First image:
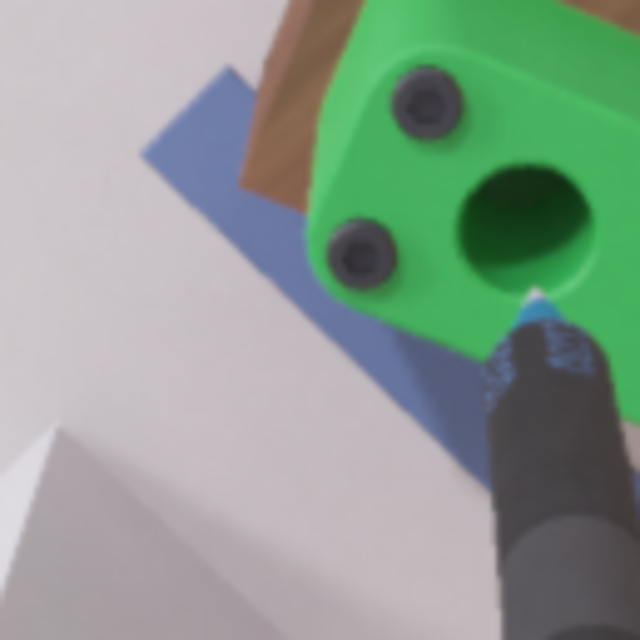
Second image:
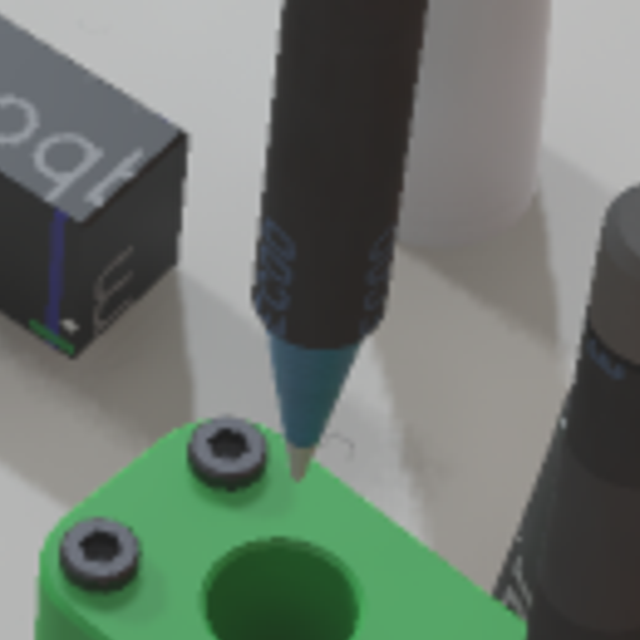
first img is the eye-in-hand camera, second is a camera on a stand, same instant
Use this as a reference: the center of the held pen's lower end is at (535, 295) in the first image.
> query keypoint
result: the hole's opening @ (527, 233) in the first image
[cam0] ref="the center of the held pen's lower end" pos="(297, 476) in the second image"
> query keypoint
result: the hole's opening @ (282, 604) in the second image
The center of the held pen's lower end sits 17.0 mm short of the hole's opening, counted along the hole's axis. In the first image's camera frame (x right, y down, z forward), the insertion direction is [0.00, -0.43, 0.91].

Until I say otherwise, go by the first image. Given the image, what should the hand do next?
It's lined up and straight, so slide it straight in.
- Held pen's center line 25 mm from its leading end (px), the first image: (549, 396)
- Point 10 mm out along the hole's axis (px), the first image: (532, 266)
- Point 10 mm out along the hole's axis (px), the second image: (292, 527)
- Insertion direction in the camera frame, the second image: [-0.03, 0.59, 0.81]
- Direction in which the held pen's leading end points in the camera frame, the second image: [-0.03, 0.59, 0.81]
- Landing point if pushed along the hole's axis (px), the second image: (281, 608)
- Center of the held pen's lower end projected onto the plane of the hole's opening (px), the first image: (527, 237)
